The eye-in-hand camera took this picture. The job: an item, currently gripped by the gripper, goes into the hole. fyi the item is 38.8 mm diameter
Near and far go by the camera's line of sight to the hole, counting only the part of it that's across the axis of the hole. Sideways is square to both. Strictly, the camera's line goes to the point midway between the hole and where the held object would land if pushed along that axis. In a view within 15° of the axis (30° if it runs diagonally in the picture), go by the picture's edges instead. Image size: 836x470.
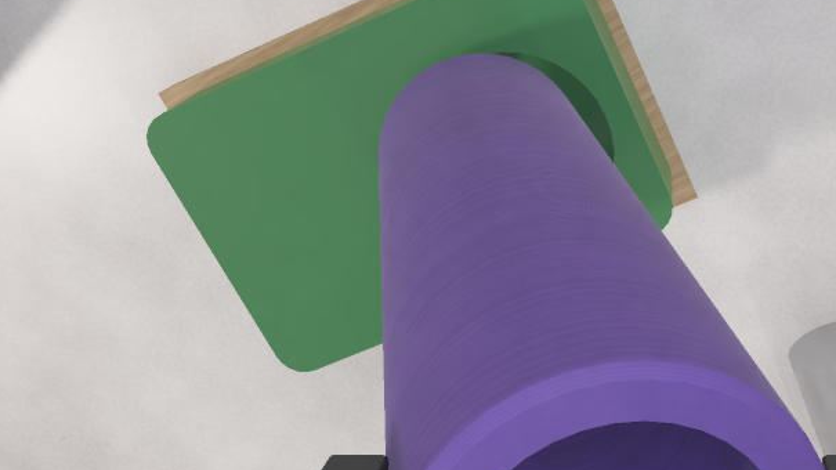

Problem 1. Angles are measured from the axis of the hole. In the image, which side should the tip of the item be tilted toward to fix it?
Right
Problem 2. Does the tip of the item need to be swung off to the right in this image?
Yes.
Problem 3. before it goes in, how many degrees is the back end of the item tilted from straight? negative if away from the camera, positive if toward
+6°
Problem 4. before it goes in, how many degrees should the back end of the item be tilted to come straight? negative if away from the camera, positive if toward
-6°
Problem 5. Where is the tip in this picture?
(483, 155)
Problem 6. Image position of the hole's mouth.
(511, 154)
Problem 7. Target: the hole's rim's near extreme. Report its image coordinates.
(555, 64)
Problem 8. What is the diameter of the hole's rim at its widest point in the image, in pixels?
207
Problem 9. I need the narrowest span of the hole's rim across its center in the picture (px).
194
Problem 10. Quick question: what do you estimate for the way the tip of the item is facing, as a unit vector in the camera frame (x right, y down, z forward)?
[-0.23, -0.37, 0.90]
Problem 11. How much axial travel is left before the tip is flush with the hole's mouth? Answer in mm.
4.6 mm
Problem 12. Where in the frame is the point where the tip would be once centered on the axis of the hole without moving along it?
(509, 161)
